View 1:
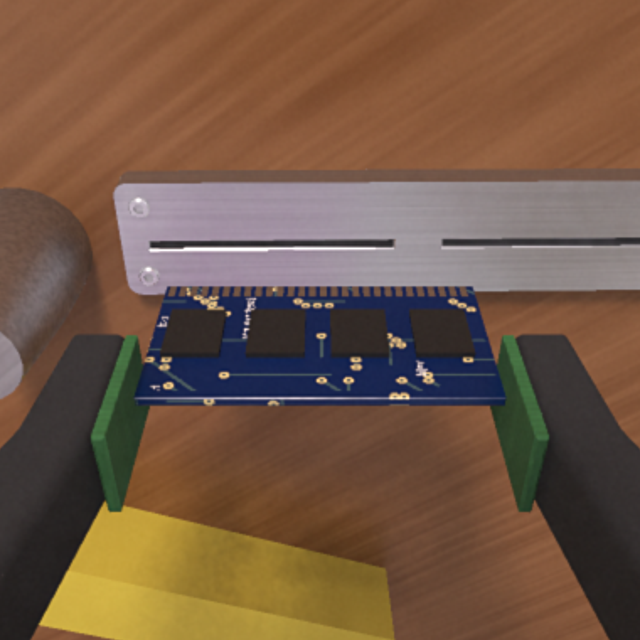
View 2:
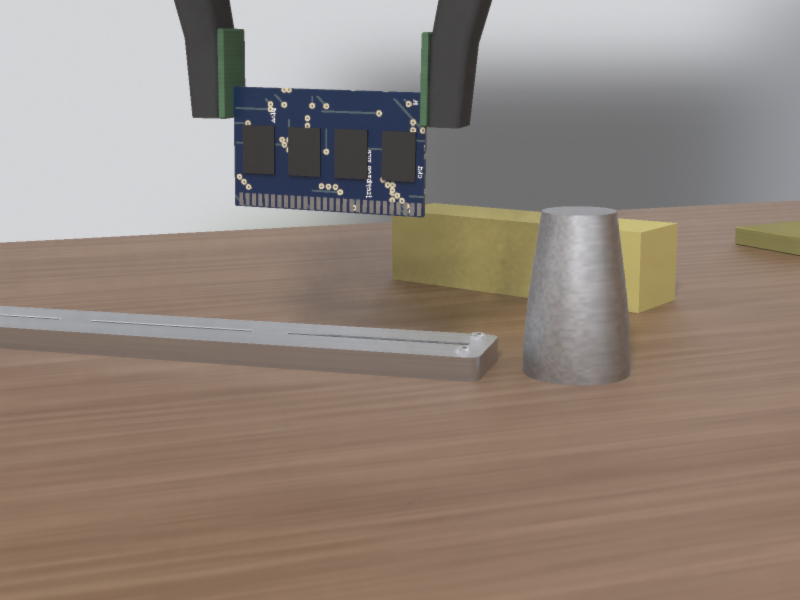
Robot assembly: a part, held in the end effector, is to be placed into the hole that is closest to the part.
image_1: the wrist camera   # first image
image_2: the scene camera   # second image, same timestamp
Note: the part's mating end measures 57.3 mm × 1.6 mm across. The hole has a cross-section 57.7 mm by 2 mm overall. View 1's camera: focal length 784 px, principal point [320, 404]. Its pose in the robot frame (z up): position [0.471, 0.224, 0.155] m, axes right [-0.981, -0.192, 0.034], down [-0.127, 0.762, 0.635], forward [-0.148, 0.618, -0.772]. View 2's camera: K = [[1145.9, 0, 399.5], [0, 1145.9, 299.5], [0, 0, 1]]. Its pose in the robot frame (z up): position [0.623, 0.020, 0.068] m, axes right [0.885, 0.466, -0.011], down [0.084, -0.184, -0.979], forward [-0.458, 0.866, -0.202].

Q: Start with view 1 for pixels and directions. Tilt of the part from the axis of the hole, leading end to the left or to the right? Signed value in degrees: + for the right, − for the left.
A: 2
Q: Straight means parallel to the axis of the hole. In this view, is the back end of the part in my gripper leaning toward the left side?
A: Yes
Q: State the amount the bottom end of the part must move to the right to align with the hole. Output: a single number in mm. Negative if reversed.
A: -10
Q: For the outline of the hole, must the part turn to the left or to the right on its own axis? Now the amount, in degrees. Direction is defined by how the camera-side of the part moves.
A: right, 1°
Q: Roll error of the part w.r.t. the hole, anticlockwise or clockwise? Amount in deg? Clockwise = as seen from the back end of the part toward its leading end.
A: anticlockwise, 1°
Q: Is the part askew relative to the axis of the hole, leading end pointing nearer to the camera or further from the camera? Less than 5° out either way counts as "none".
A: none
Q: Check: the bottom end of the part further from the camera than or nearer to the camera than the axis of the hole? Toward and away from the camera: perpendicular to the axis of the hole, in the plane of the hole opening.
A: nearer
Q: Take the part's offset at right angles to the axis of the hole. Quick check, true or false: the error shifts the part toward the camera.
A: True
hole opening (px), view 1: [272, 244]
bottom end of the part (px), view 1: [319, 289]
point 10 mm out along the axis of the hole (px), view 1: [272, 265]
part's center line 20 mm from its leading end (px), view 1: [319, 349]
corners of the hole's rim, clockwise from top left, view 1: [151, 241], [392, 240], [391, 247], [152, 249]
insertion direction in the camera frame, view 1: [-0.03, -0.63, 0.77]
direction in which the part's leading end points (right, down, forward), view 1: [0.00, -0.62, 0.78]
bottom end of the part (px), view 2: [327, 211]
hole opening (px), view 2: [375, 338]
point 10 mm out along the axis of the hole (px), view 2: [374, 305]
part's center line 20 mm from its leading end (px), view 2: [328, 141]
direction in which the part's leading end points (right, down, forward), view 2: [-0.02, 0.97, 0.23]
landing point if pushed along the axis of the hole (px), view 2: [331, 345]
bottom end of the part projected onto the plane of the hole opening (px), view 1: [314, 198]
